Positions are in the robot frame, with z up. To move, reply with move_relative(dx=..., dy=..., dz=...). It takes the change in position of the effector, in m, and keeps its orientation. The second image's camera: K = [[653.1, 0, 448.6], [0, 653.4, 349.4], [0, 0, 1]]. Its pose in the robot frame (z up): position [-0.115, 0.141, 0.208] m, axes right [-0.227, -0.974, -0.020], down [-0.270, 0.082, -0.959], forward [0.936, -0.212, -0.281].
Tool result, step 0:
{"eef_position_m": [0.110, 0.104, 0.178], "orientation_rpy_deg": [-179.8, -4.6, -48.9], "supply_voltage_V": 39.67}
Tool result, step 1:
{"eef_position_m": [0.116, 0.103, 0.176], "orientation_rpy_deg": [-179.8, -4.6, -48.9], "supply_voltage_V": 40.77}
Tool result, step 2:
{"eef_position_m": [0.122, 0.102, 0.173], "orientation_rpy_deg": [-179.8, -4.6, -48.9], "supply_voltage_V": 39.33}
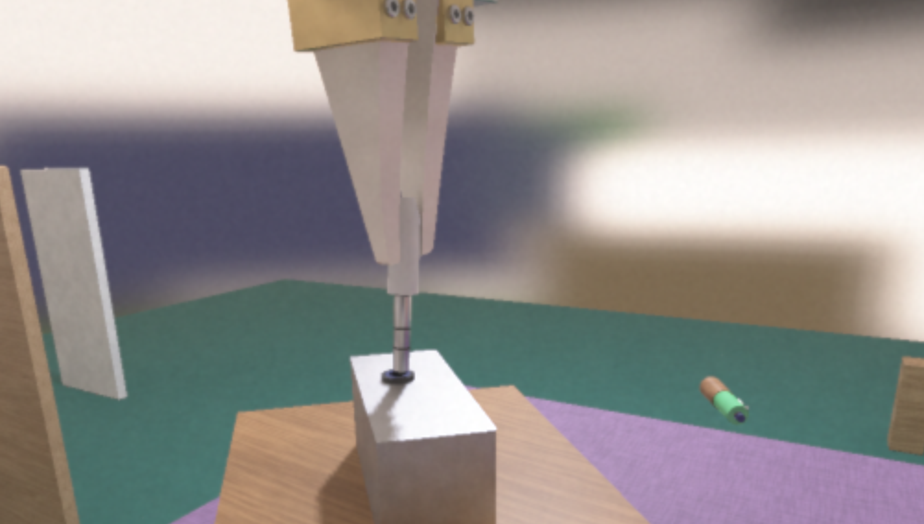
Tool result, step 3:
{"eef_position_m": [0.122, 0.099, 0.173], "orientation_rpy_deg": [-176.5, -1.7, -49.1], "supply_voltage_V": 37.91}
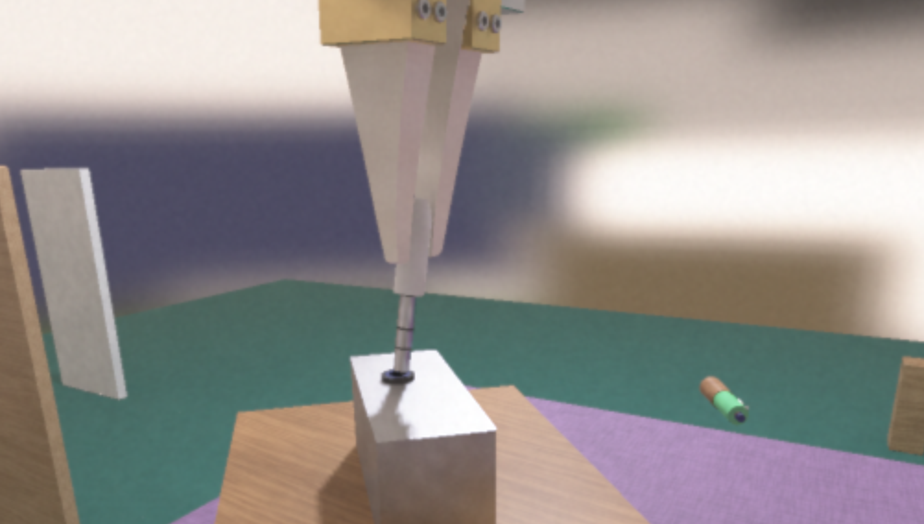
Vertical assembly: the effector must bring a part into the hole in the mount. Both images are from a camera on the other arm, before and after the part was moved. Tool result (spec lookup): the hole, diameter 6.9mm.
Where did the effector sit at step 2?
[0.122, 0.102, 0.173]

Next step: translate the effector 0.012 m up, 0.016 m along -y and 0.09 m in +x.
move_relative(dx=0.090, dy=-0.016, dz=0.012)
